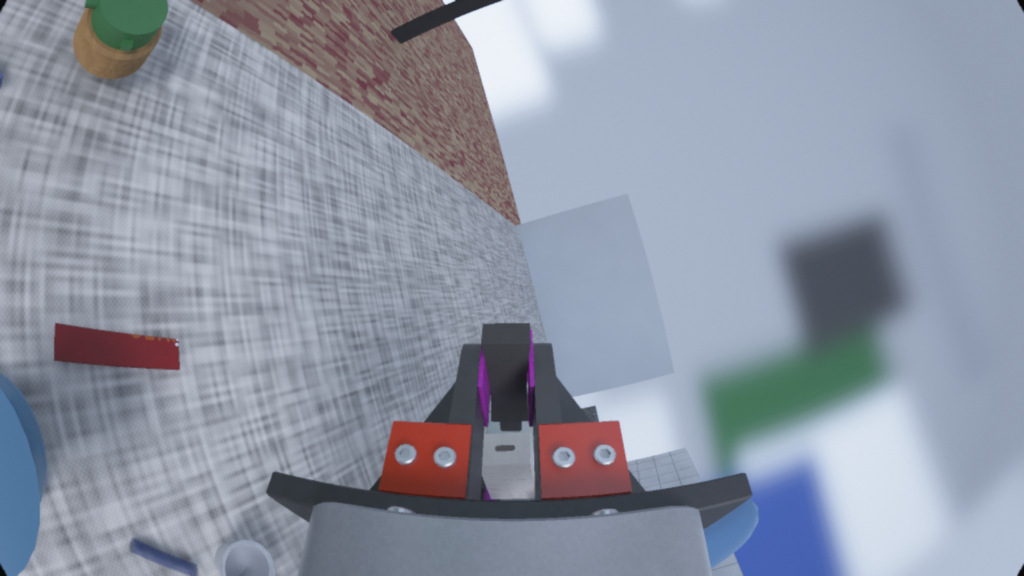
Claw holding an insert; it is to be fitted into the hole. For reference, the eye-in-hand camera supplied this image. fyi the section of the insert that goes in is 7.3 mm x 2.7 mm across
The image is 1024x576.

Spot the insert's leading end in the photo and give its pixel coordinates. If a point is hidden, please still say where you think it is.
[511, 428]

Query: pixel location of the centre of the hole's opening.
[504, 448]

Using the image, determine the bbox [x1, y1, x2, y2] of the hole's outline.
[494, 444, 515, 451]

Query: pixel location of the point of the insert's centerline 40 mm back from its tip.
[506, 350]

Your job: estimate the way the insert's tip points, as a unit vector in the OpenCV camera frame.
[0.02, 0.78, 0.63]

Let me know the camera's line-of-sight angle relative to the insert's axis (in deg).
29.0°

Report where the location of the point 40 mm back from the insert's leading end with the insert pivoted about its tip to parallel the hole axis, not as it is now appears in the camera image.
[490, 333]

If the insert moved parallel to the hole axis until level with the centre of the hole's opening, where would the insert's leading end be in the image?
[517, 457]

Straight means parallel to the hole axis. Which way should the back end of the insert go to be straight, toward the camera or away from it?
Away from the camera, by 11.0°.

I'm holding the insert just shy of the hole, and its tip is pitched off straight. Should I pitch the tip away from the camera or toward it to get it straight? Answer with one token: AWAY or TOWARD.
TOWARD

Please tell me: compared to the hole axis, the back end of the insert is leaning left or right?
Right

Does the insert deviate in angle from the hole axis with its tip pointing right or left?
Left

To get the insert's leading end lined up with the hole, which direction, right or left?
Left

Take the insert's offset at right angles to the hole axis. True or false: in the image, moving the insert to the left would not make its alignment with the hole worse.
True

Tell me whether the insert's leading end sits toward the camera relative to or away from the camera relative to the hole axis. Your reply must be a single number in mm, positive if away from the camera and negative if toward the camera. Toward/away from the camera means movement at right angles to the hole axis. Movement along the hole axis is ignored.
-5.4

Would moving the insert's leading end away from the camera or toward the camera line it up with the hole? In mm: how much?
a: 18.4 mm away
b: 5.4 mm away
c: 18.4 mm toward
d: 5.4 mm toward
b
